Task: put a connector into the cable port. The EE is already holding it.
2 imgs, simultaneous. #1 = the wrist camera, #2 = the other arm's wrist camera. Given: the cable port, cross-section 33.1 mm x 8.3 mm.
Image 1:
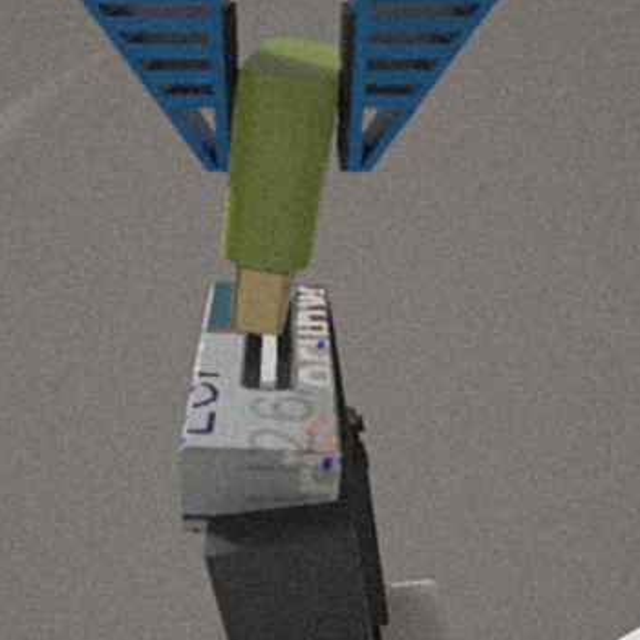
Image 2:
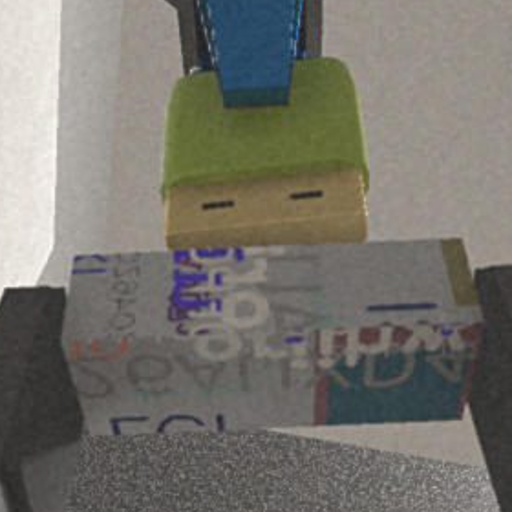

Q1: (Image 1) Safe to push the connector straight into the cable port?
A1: No. Tilt the connector's tail end 5° left, pivoting on its leading end. Twist it 6° counterclockwise, as seen from its tail end. Move the connector 4.9 mm farther from the camera. Then push it straight in.
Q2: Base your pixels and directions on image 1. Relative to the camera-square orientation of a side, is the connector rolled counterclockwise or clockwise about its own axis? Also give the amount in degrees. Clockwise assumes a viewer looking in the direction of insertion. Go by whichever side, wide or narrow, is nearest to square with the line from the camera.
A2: 4° clockwise
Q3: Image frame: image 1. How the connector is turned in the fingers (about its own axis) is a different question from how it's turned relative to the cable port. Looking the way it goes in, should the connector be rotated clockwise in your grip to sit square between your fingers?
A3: No
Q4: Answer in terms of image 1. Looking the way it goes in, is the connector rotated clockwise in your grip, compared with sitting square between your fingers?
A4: Yes
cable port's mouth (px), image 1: (269, 337)
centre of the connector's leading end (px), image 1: (268, 287)
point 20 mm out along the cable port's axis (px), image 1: (273, 231)
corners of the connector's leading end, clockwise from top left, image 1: (259, 247), (301, 254), (280, 338), (228, 329)
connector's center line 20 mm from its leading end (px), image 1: (283, 167)
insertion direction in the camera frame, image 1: [-0.04, 0.85, 0.53]
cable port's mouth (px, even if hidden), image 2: (301, 291)
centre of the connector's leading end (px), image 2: (266, 238)
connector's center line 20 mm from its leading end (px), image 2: (263, 150)
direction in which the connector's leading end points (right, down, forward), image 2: [0.01, 0.77, -0.64]
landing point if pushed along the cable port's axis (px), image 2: (268, 295)
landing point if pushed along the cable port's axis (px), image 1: (266, 351)
